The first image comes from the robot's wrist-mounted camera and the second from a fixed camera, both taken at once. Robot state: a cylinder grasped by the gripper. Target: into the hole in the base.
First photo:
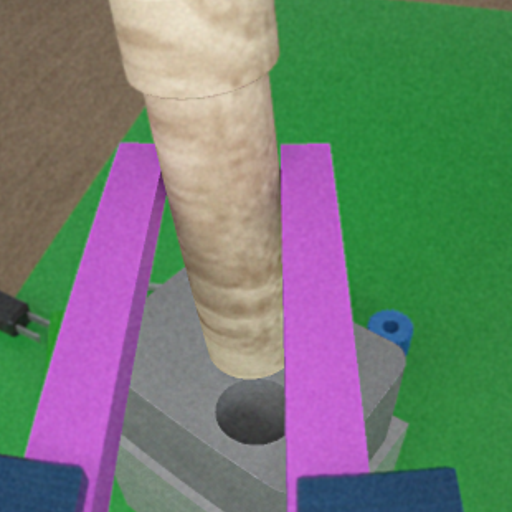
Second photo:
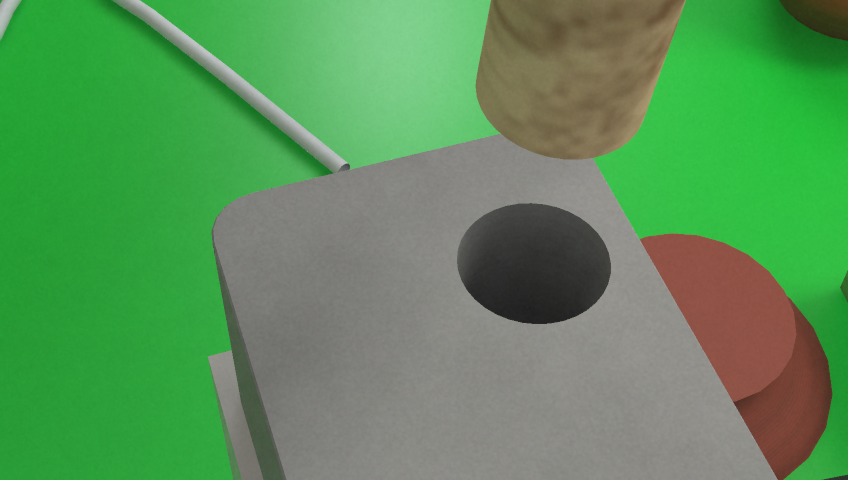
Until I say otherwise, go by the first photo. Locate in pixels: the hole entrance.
(256,410)
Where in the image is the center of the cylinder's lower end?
(253,346)
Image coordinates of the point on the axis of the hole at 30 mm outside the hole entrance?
(254,358)
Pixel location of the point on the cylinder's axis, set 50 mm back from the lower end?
(229,217)
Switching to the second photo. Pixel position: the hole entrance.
(533,261)
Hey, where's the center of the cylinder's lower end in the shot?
(558,102)
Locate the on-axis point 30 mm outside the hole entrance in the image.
(549,142)
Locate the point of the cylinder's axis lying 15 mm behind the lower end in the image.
(577,31)
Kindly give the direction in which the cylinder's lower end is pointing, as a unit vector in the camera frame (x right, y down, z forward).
[-0.10, 0.59, 0.80]
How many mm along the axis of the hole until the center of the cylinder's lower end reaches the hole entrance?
37.7 mm
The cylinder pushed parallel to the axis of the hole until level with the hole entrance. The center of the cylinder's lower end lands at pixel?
(537,256)
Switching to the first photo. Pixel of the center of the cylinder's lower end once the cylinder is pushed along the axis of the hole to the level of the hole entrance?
(256,413)
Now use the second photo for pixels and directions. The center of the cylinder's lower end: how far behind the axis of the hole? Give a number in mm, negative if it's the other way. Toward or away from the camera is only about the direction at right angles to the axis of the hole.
1.1
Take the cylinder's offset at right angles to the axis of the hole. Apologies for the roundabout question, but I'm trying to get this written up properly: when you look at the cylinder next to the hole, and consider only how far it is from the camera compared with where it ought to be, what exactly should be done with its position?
Move it closer to the camera
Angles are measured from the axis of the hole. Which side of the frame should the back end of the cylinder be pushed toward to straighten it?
Left
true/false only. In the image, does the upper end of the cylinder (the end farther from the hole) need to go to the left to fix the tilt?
true
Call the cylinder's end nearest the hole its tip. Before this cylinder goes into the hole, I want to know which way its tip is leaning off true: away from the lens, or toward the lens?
Away from the lens
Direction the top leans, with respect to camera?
Toward the camera.
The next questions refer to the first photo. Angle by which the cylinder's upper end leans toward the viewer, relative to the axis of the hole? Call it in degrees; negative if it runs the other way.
-0.2
